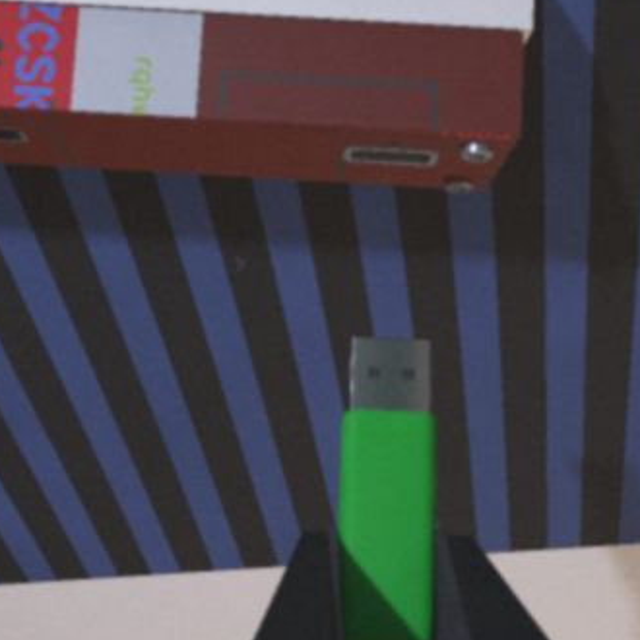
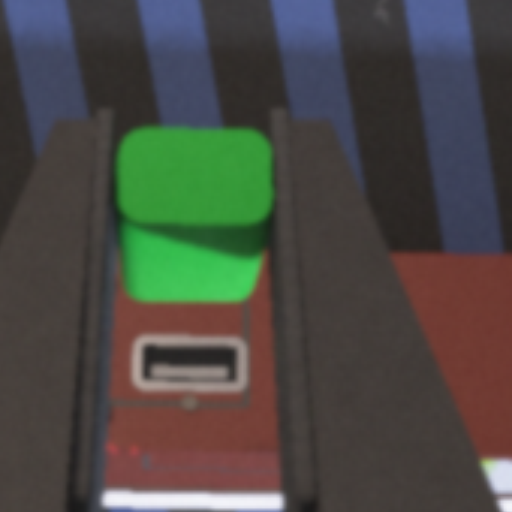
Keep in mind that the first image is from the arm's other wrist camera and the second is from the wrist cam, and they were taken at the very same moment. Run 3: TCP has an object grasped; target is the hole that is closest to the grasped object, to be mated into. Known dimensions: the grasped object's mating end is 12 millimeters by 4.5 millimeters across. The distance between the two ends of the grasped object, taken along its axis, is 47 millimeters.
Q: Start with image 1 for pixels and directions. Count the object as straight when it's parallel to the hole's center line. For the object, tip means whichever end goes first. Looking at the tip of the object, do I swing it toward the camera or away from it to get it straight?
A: Toward

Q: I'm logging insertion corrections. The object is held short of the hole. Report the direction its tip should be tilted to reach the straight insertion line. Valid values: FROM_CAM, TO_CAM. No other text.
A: TO_CAM

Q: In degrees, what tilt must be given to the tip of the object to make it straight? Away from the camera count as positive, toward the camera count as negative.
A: -10°

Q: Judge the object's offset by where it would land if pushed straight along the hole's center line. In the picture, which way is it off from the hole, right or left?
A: right
